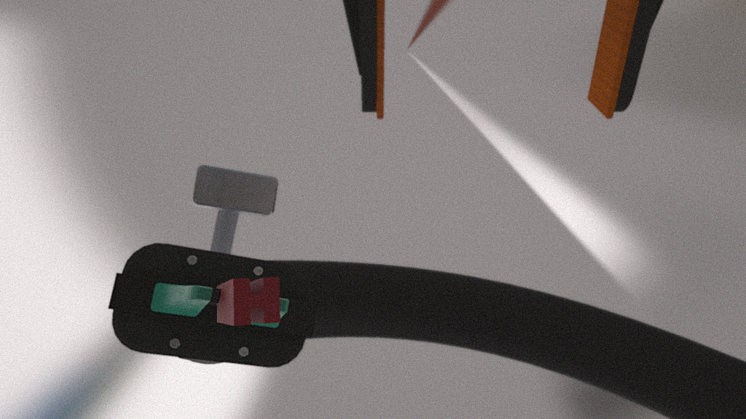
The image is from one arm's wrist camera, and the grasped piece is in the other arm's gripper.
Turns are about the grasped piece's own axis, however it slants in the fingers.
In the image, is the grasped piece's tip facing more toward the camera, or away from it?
Toward

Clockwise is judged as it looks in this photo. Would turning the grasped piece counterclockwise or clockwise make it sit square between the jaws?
Clockwise

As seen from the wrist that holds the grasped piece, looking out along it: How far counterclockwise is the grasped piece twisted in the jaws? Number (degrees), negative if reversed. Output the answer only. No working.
-12

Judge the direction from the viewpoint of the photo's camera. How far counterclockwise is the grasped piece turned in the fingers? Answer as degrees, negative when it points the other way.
12
